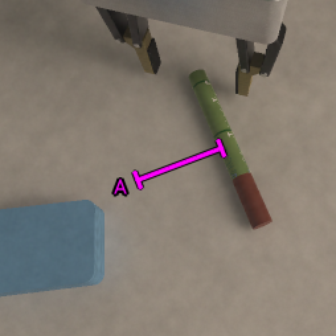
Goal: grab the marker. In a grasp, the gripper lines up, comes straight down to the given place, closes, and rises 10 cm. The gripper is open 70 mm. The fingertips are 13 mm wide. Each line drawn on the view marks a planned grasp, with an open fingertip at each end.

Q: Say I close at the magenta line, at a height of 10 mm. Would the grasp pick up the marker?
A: No.
